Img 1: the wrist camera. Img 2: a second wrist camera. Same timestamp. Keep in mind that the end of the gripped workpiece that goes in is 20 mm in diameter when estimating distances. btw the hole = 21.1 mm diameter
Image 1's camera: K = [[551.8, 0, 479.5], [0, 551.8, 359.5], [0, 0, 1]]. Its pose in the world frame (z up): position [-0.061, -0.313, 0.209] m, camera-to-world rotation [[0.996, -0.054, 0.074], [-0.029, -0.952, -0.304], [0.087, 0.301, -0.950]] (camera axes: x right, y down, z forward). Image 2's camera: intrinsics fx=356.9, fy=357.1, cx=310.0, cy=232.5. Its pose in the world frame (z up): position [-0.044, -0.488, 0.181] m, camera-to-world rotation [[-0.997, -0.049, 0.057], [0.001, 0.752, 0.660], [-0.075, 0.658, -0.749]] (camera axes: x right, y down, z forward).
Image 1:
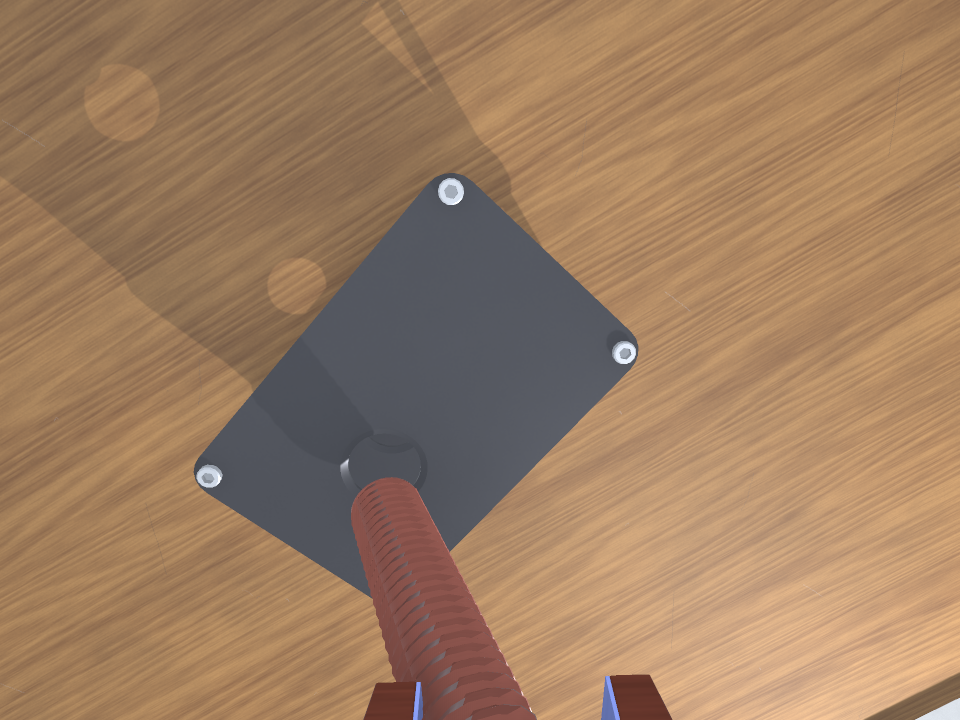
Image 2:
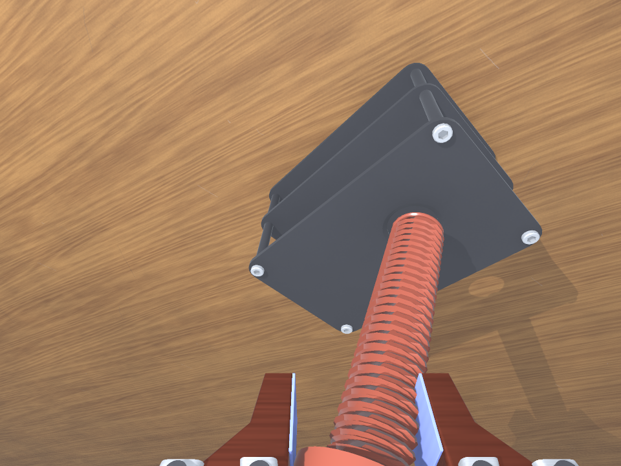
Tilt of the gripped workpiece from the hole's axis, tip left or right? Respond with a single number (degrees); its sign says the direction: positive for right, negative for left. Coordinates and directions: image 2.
+15

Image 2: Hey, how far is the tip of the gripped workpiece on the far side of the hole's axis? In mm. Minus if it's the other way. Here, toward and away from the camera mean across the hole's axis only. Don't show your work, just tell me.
-6.5

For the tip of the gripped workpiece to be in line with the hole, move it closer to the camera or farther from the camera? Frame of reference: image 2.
farther

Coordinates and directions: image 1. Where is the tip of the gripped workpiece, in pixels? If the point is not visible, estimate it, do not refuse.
[385, 508]

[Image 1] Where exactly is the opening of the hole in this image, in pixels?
[384, 468]

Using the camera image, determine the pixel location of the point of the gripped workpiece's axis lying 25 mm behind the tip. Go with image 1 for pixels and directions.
[407, 562]

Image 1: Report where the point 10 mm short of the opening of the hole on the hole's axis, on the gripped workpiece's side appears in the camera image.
[381, 486]

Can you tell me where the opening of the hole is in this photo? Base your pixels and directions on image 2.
[412, 227]

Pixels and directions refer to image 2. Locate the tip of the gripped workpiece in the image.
[417, 231]

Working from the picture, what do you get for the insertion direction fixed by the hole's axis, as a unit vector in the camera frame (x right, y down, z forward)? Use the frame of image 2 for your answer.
[0.08, -0.66, 0.75]

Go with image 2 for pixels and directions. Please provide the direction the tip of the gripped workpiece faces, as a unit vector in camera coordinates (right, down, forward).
[0.34, -0.62, 0.70]

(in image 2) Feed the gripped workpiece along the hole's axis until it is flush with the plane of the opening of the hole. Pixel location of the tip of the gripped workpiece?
[413, 215]

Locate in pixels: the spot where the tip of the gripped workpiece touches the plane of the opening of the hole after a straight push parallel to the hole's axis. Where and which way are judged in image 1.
[388, 488]

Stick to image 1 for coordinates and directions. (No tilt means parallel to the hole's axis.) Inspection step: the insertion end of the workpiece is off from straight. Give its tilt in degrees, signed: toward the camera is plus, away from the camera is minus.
-4°

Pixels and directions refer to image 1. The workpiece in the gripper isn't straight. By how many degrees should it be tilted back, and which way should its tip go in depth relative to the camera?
4°, tip toward the camera
